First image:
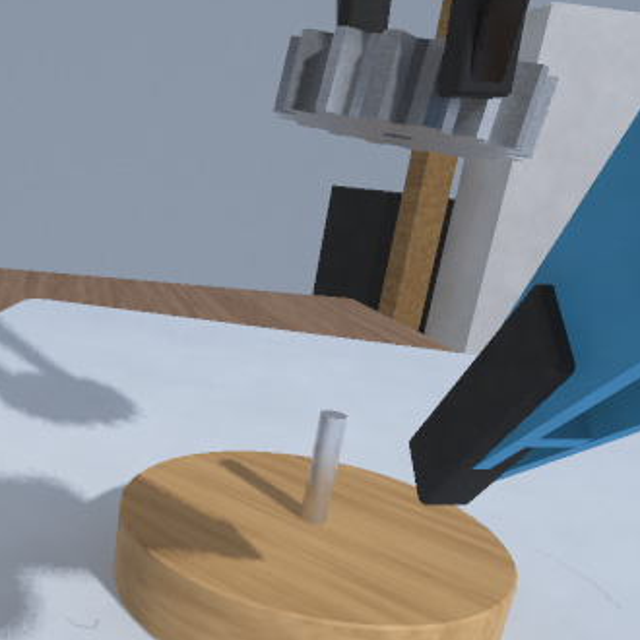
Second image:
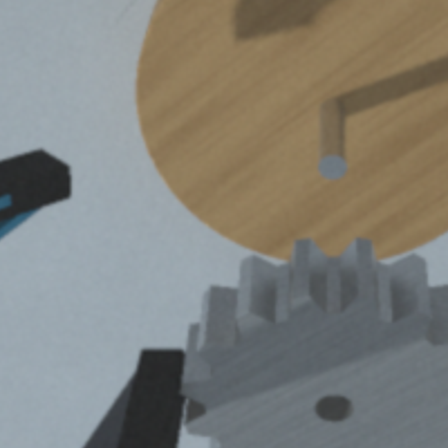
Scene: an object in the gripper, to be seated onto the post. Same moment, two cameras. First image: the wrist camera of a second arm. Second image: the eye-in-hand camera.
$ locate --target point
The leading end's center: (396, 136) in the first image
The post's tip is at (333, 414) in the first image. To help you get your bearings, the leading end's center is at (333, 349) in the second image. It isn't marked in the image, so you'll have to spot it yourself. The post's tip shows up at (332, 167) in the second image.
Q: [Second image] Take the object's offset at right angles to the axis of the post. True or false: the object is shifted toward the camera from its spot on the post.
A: False

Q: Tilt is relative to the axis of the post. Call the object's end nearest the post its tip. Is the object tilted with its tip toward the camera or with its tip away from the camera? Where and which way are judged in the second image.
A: It's tilted 5° with its tip toward the camera.

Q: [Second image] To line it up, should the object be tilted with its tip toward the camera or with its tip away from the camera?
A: Tilt it 5° with its tip away from the camera.

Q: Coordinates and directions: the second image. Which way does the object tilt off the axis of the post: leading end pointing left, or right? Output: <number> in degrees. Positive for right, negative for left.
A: 0
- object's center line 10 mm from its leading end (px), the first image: (415, 73)
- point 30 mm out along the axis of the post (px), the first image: (365, 257)
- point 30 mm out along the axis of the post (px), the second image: (332, 261)
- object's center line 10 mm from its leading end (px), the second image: (334, 398)
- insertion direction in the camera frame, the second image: [0.01, -0.55, 0.84]
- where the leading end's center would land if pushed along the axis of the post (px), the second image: (333, 173)
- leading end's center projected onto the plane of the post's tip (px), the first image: (340, 414)
